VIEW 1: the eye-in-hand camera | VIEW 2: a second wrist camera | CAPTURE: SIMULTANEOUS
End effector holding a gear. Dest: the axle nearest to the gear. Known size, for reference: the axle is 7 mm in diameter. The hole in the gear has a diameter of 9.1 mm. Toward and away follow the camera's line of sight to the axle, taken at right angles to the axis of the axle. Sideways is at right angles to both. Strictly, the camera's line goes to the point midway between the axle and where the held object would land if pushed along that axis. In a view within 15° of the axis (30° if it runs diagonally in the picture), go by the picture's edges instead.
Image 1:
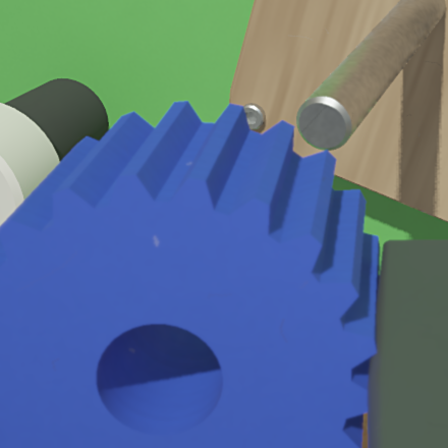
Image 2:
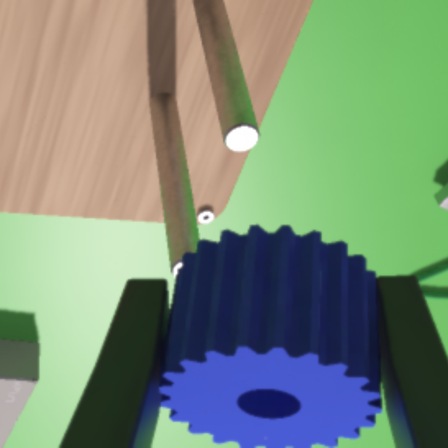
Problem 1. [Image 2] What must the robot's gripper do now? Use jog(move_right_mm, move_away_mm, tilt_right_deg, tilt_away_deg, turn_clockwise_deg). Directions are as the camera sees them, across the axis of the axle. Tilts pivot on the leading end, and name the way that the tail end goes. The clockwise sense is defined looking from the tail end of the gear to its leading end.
jog(0.1, 0.4, 16, -3, 0)
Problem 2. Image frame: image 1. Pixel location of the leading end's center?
(205, 269)
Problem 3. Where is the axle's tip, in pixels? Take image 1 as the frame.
(322, 125)
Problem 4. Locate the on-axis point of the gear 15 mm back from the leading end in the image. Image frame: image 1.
(169, 356)
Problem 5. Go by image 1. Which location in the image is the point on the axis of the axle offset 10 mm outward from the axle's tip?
(292, 160)
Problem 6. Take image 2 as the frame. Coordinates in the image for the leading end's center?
(276, 284)
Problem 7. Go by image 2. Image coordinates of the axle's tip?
(242, 139)
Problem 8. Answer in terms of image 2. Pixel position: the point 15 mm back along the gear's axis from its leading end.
(270, 379)
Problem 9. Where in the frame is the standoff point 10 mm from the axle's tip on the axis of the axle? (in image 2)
(251, 178)
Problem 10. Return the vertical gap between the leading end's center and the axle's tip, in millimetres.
33 mm
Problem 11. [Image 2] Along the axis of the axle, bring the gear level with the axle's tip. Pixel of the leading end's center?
(241, 137)
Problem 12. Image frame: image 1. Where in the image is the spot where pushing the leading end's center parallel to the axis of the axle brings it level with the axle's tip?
(324, 128)
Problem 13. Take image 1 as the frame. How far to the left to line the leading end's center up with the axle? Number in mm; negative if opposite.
0
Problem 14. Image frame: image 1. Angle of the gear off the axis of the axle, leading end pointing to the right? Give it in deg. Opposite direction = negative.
-8
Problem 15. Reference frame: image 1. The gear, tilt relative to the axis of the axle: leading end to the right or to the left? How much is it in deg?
left, 8°
